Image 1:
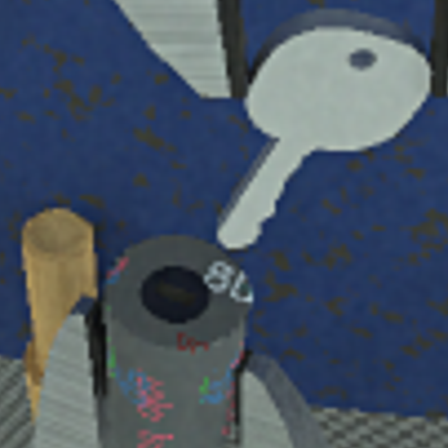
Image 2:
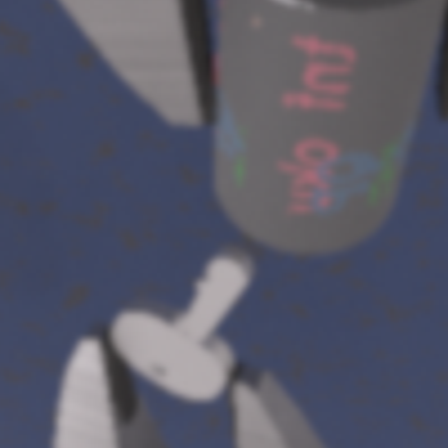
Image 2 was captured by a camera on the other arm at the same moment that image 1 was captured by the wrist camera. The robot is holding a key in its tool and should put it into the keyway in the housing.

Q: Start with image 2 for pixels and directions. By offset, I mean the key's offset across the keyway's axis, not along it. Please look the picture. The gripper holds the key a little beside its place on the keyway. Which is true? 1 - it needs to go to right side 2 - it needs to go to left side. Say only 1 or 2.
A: 1
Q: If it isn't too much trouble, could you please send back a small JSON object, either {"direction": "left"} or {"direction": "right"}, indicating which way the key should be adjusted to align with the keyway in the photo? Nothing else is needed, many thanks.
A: {"direction": "right"}
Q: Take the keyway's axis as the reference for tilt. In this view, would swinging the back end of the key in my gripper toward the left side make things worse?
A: Yes
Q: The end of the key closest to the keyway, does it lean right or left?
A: It leans right.
